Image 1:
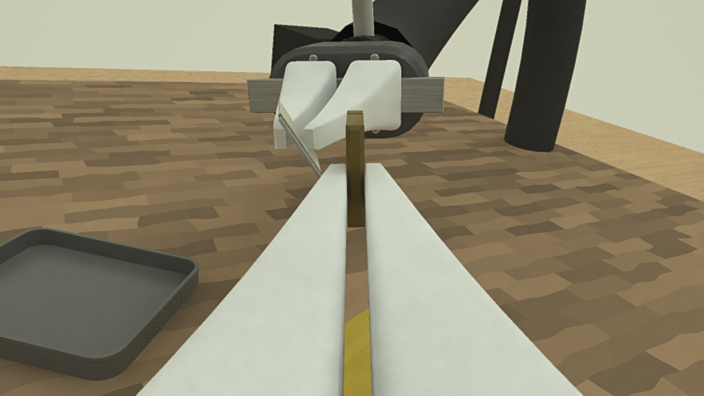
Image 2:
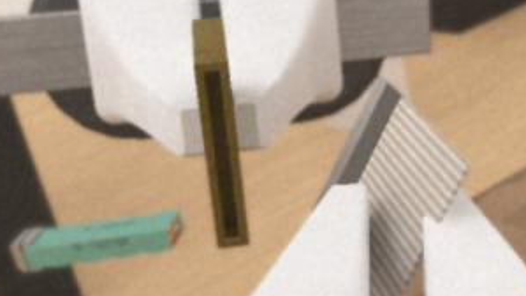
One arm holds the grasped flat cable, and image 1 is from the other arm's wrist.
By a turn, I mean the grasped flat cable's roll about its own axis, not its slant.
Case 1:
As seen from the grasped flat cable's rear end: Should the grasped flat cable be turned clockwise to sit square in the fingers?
no

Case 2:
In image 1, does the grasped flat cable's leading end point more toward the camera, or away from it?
toward

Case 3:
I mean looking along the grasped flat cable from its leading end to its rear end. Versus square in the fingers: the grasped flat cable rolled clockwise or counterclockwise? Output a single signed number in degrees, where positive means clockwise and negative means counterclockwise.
-30

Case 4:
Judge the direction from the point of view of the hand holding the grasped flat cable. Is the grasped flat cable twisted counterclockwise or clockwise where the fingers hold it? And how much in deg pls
clockwise, 30°

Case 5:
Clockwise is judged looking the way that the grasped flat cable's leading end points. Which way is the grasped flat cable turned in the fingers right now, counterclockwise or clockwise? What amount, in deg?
clockwise, 30°
